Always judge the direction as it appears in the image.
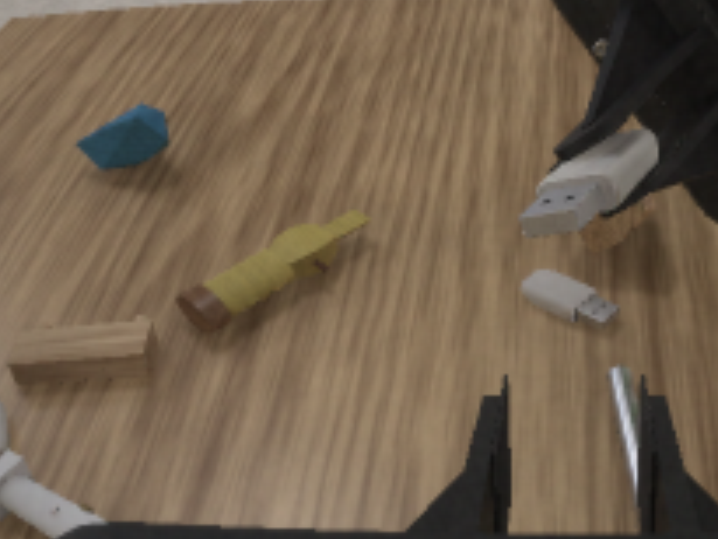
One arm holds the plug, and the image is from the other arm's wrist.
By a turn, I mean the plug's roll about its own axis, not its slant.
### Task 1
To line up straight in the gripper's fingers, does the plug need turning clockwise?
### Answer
No
